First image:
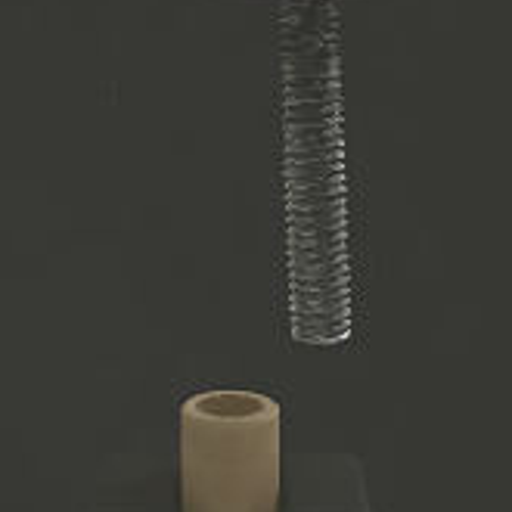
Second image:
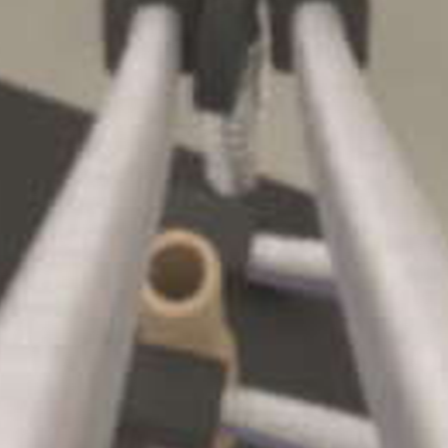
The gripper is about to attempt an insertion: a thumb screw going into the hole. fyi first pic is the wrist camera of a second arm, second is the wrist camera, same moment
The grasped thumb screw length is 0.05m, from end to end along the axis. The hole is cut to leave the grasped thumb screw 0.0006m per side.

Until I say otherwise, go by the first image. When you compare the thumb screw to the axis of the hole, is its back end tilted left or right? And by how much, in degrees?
Left, 3 degrees
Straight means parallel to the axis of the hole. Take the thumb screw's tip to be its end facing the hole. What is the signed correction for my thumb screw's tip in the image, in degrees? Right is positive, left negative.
-3°
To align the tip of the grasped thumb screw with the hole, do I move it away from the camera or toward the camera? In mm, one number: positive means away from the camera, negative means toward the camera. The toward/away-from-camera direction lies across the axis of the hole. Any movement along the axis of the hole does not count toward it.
4.8
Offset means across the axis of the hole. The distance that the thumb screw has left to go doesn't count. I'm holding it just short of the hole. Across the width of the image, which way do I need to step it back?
To the left.
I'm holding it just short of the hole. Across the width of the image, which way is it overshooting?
To the right.
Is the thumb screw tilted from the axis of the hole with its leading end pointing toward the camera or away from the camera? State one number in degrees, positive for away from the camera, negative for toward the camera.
2
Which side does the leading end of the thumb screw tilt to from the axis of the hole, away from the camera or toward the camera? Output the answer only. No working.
Away
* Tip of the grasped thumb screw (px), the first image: (320, 335)
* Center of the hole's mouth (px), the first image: (230, 405)
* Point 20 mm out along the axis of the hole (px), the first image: (230, 215)
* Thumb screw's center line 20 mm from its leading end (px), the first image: (313, 135)
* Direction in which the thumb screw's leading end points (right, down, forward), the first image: [0.05, 0.98, 0.17]
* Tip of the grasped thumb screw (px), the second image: (234, 172)
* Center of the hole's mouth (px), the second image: (176, 271)
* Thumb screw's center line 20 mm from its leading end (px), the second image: (235, 92)
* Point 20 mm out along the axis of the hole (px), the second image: (169, 192)
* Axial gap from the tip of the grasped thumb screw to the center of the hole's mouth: 8.9 mm
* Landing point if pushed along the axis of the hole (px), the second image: (234, 207)
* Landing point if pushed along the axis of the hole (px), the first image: (320, 423)
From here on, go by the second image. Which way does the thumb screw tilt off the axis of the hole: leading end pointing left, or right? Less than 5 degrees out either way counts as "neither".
neither
